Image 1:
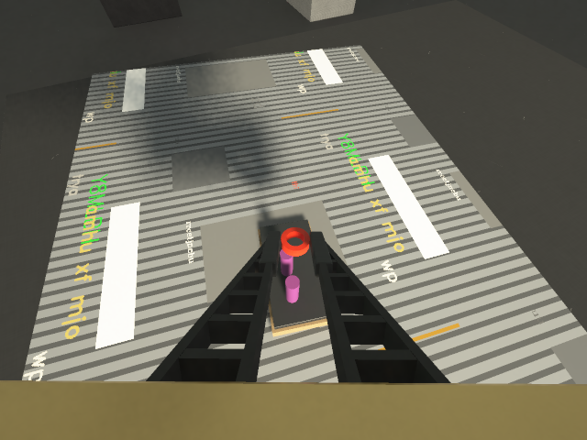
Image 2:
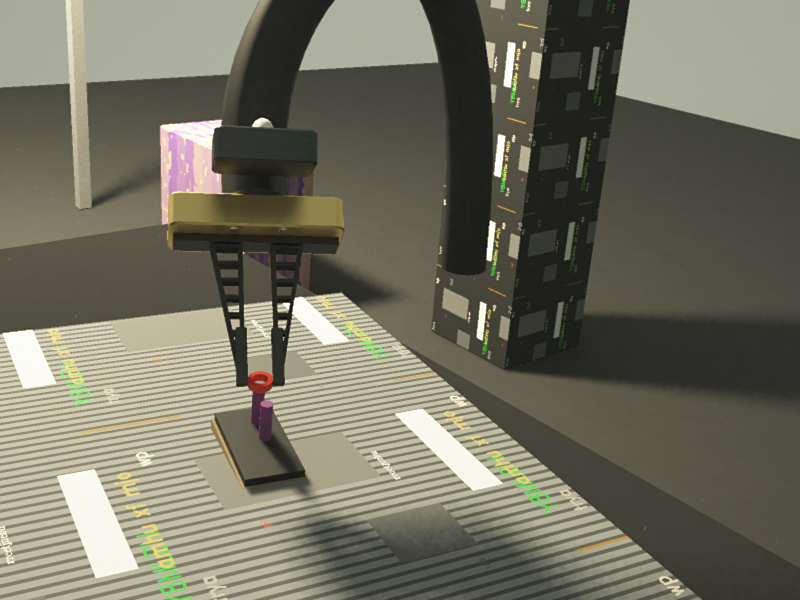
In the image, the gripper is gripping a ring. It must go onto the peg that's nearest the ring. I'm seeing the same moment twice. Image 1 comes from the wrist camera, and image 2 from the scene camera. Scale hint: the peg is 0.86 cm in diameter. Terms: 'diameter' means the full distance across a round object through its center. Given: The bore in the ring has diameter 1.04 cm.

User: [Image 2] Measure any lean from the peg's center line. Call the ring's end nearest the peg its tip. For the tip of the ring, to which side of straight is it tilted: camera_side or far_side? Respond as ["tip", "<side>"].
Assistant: ["tip", "far_side"]
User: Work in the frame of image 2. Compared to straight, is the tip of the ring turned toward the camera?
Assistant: No
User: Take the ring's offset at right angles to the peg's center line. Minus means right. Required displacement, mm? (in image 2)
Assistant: -5.3 mm
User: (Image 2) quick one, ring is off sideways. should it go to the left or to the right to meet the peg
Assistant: to the right
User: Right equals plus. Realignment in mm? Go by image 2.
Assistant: 5.3 mm
